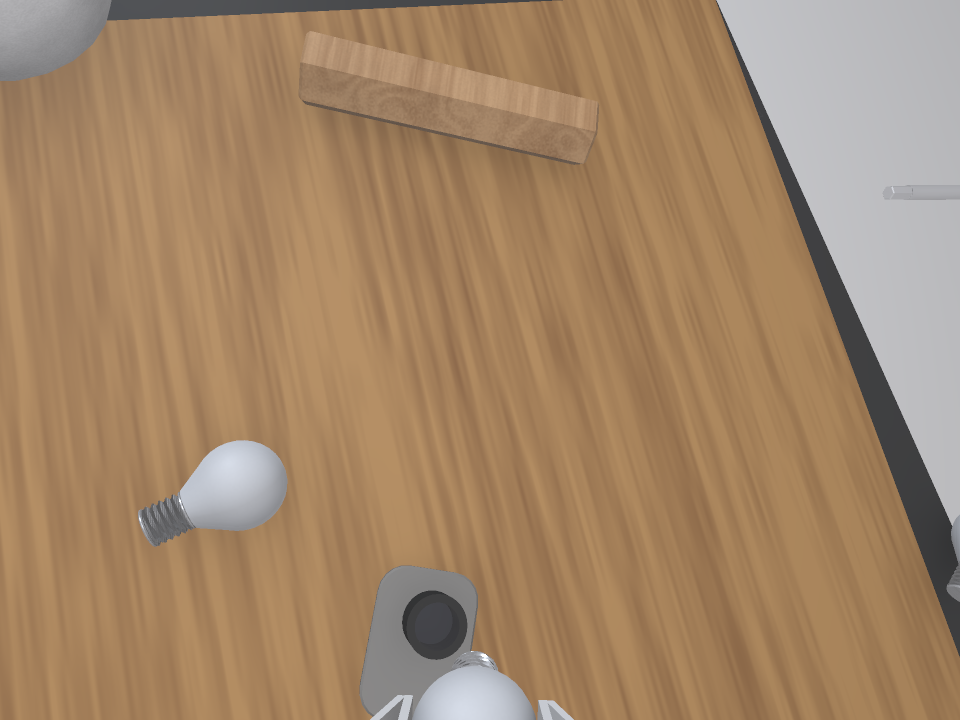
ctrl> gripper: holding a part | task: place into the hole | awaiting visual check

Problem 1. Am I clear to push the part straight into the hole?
No. Tilt the part's tail end 12° right and 14° up in the image, pivoting on its leading end. Shift the part 4.3 mm left and 6.8 mm up in the image. Then slide it straight in.
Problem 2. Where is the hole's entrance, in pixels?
x=437, y=626
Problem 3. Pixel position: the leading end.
x=474, y=673
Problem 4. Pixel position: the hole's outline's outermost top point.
x=437, y=602
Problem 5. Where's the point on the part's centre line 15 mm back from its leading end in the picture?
x=474, y=705
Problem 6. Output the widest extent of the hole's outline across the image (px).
49
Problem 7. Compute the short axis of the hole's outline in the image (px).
44
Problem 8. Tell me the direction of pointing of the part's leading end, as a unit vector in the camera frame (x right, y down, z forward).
[-0.01, 0.00, 1.00]
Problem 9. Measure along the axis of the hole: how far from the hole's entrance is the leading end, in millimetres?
Can't tell exactly when looking along the axis: probably 19 to 41 mm. A side view would settle it.
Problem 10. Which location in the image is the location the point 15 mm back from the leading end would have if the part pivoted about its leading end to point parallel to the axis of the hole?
x=488, y=687
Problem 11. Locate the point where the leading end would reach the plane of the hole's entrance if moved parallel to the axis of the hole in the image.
x=451, y=650
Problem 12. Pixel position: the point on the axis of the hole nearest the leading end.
x=457, y=644
